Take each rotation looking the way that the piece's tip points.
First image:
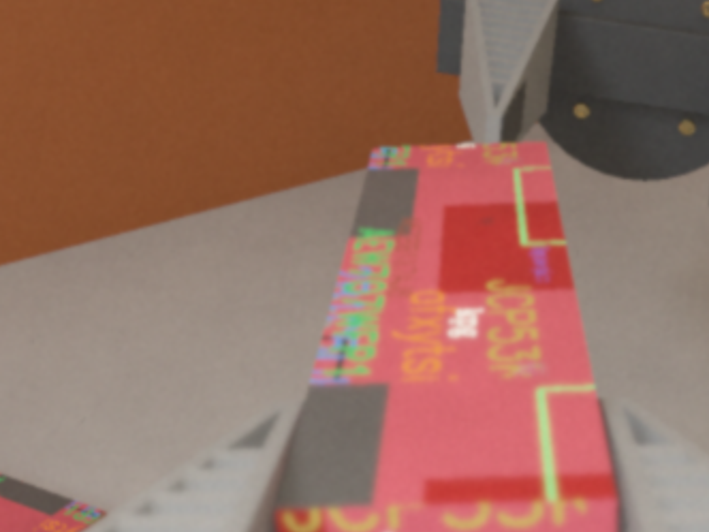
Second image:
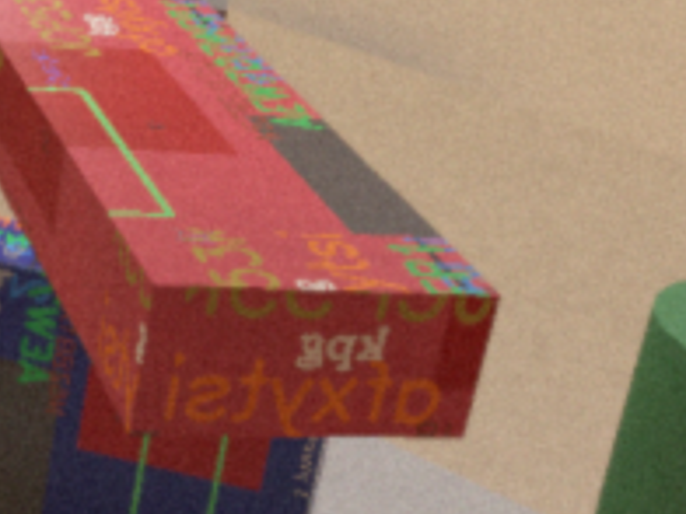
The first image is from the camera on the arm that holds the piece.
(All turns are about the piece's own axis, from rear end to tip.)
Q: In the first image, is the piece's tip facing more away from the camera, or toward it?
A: Away

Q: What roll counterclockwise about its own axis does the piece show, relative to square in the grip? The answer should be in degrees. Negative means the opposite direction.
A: 2
